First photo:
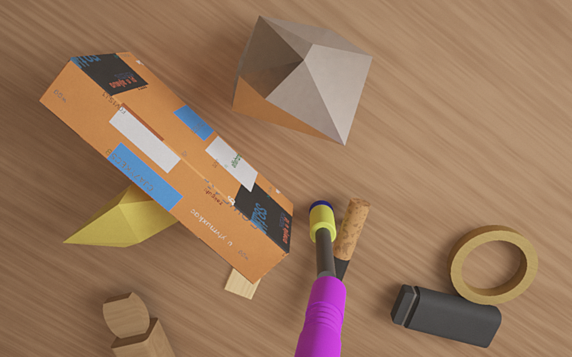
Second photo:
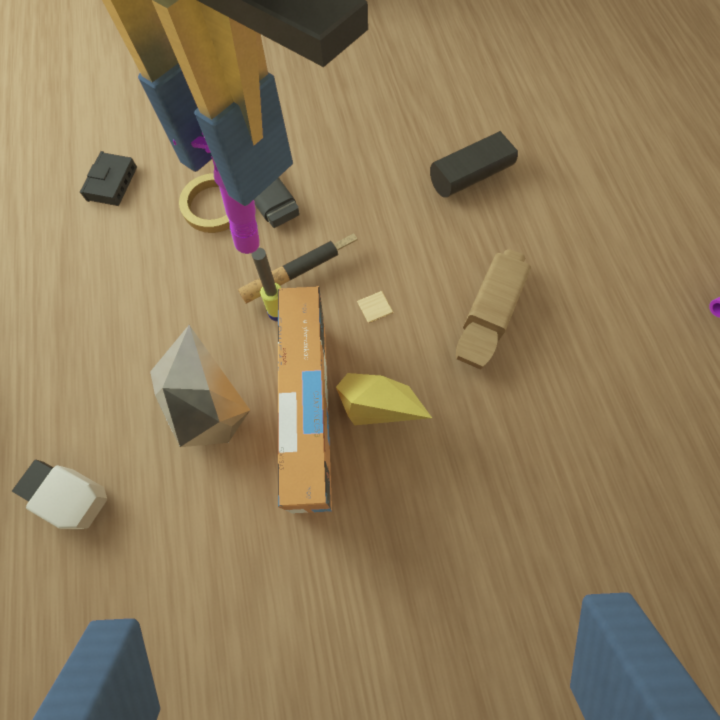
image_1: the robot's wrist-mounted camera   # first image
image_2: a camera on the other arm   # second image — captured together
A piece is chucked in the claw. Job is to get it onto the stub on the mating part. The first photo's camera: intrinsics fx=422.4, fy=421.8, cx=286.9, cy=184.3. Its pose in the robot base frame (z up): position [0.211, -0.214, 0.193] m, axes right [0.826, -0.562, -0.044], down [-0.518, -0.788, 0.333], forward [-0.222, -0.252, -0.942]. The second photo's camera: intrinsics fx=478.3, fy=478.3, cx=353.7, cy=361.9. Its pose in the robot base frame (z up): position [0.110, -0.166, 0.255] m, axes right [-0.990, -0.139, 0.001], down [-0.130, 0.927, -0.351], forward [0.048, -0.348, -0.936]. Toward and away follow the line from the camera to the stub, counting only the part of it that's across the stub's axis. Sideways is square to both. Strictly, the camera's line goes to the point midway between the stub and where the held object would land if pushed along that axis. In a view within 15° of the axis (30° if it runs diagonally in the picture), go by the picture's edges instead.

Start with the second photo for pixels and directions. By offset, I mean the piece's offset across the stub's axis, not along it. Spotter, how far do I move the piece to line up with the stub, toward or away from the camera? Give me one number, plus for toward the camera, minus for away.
-2 mm
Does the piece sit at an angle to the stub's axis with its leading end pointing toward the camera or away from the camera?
away
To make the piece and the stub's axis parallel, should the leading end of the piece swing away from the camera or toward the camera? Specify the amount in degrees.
toward, 7 deg
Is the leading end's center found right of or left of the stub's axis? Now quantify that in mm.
left, 3 mm
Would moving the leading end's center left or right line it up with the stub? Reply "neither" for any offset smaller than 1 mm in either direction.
right
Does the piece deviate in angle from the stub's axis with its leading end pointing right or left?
left
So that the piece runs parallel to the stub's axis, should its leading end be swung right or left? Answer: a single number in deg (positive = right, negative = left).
4
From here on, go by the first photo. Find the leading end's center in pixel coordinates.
(328, 290)
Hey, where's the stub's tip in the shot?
(326, 279)
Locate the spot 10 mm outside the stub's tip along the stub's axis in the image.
(327, 295)
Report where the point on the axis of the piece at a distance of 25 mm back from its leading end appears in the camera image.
(319, 342)
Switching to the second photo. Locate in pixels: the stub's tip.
(258, 253)
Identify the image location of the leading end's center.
(247, 242)
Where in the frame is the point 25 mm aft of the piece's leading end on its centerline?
(240, 211)
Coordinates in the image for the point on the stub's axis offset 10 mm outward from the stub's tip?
(254, 241)
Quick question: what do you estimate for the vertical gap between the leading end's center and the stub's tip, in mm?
13 mm
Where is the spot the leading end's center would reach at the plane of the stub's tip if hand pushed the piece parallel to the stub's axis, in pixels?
(252, 258)
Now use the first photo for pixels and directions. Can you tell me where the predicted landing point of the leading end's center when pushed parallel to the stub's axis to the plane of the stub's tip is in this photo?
(327, 270)
